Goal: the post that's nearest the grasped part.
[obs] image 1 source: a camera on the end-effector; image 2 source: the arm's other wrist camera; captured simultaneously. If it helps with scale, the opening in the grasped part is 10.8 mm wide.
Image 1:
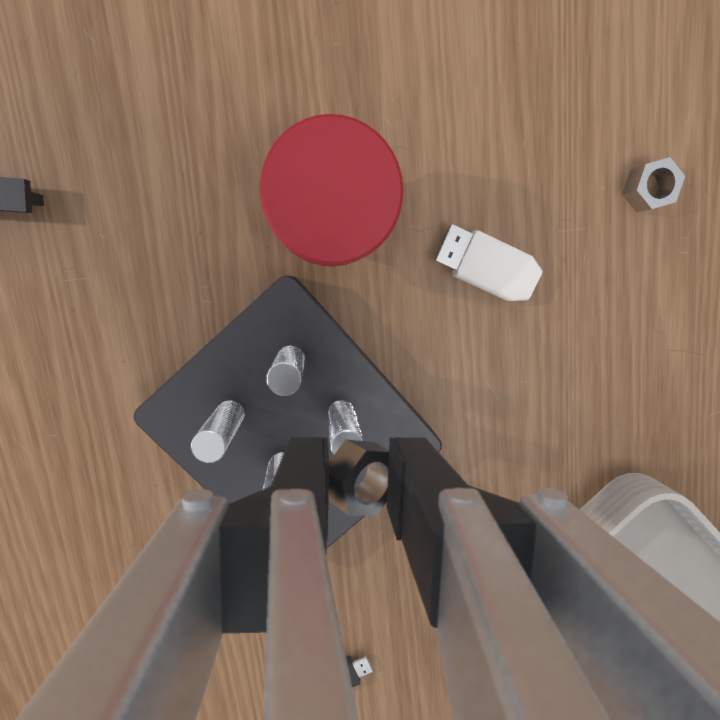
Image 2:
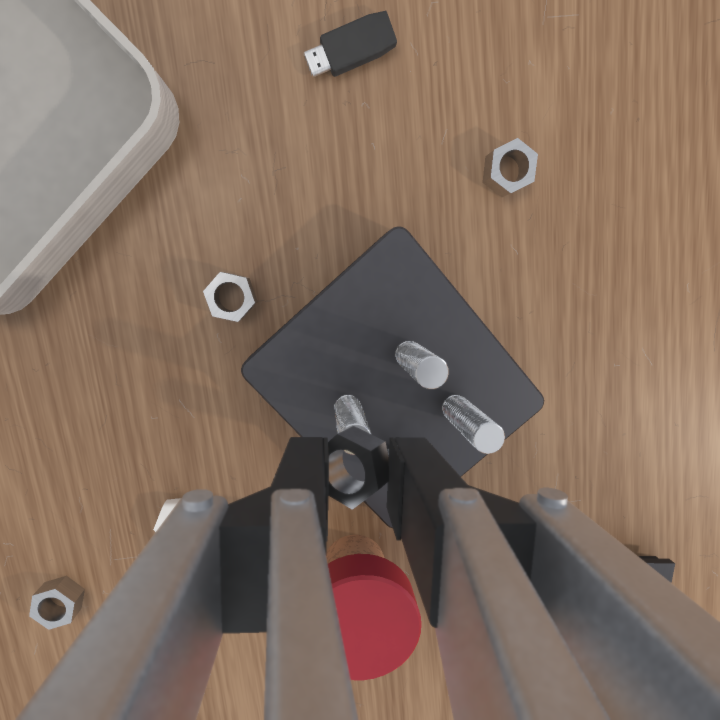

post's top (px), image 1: (347, 446)
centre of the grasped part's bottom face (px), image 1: (351, 470)
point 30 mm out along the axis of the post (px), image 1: (355, 493)
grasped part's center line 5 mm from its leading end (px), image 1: (363, 477)
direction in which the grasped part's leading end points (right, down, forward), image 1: [-0.59, -0.18, 0.79]
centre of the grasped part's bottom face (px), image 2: (361, 460)
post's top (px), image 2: (355, 439)
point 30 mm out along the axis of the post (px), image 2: (366, 485)
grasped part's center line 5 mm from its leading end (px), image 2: (351, 467)
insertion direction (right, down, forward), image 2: [-0.06, -0.18, 0.98]
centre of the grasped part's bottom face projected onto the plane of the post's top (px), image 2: (355, 438)
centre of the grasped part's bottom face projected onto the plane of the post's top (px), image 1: (347, 447)

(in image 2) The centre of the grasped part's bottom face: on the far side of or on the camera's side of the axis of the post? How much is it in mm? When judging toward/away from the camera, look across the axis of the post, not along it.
camera's side, 0.3 mm

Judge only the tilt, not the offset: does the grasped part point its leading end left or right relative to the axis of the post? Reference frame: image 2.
right

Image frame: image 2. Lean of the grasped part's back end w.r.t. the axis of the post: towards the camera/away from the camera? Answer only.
towards

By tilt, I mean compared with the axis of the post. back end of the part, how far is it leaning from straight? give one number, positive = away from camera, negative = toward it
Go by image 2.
-11°
